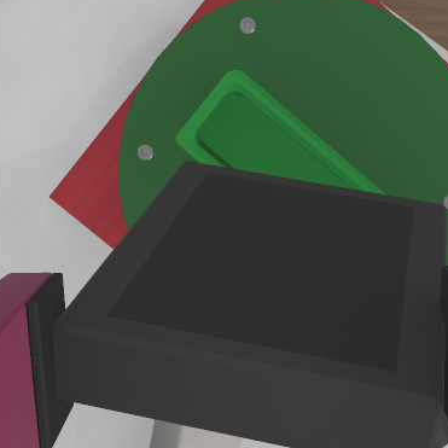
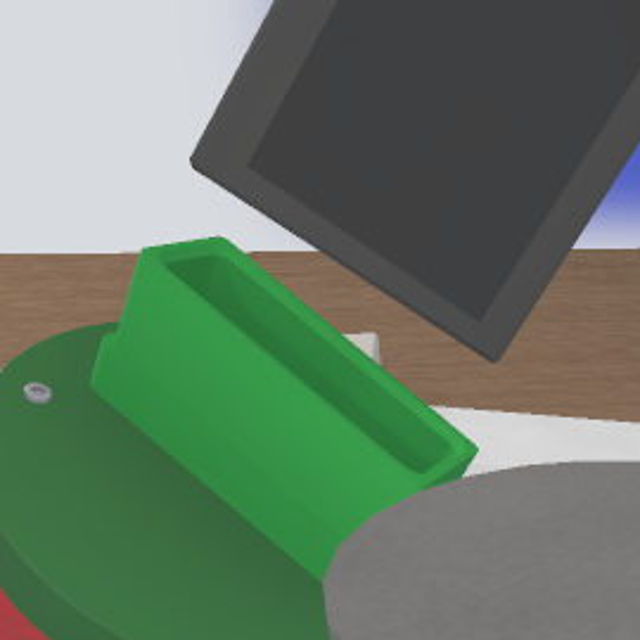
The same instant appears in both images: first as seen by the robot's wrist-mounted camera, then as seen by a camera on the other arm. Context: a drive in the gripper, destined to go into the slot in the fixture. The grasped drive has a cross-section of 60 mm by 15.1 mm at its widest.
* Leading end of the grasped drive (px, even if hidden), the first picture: (308, 211)
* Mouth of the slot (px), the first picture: (307, 193)
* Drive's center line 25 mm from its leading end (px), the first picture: (289, 264)
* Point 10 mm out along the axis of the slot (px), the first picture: (308, 197)
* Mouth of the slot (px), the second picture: (316, 353)
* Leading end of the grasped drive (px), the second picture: (352, 269)
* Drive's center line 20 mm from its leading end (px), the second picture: (411, 169)
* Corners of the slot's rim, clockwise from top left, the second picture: (161, 256), (223, 246), (463, 444), (419, 471)
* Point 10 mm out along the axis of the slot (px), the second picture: (336, 310)
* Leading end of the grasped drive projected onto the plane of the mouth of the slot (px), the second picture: (317, 345)
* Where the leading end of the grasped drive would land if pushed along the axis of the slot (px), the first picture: (306, 204)
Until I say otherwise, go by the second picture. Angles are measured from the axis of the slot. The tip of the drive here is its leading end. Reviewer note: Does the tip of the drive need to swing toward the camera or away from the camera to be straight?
The tip needs to swing 22° away from the camera.
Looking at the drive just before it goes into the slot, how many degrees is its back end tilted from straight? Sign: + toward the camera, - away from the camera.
-22°
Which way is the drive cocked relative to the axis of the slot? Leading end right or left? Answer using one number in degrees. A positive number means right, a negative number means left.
-6
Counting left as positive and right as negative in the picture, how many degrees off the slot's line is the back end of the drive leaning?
-6°
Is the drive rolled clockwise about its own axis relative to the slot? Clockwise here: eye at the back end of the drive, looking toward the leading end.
No
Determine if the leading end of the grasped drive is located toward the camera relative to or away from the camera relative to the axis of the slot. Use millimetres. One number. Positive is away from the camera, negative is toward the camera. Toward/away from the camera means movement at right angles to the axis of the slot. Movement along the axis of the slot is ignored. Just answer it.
+2.6
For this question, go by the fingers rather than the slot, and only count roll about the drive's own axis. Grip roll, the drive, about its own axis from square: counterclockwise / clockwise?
Clockwise
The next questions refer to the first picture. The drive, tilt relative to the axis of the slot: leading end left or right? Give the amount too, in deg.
11° right
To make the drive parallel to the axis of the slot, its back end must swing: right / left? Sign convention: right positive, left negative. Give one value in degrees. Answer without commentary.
+11
